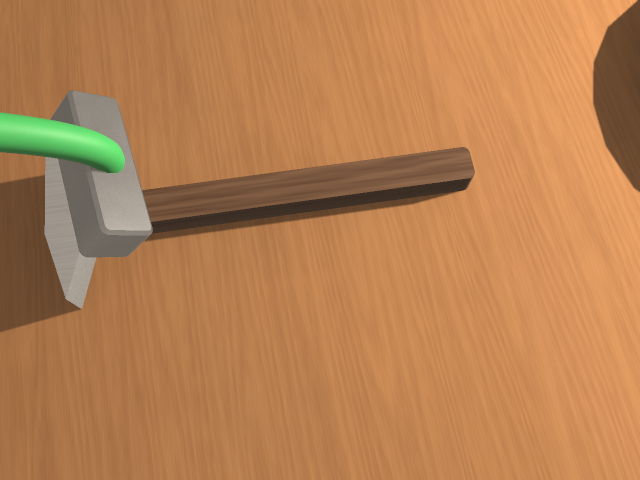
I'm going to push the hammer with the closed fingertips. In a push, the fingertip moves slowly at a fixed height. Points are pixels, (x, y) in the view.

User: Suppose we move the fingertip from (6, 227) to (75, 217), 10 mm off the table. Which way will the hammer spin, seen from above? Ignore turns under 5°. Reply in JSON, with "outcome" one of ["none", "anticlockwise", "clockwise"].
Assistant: {"outcome": "none"}

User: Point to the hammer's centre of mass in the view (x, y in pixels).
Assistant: (103, 212)
